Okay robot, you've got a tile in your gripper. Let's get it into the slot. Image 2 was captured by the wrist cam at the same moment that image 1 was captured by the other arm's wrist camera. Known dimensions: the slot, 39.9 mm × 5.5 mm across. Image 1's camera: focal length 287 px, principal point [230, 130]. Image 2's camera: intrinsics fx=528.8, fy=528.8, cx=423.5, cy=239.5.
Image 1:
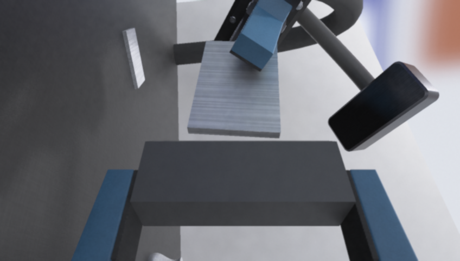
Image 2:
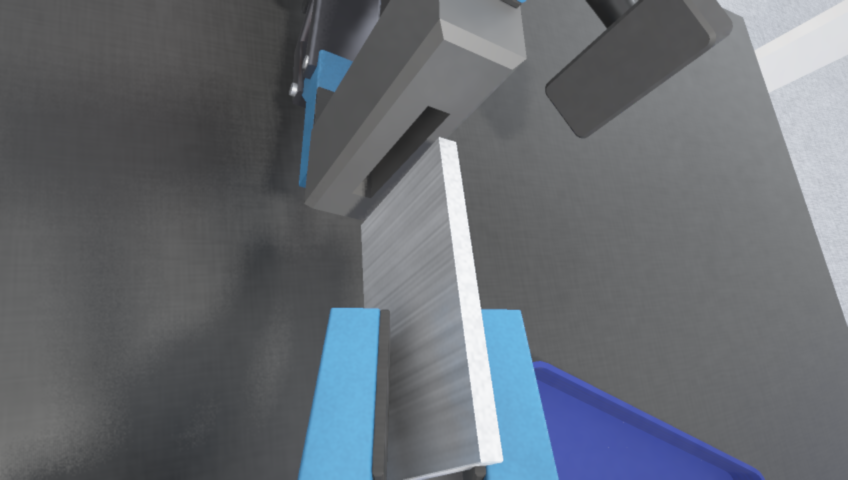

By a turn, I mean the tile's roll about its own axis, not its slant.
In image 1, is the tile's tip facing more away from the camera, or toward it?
toward

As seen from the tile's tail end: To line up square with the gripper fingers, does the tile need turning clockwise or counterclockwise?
counterclockwise

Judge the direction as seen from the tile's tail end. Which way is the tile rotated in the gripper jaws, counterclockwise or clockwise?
clockwise
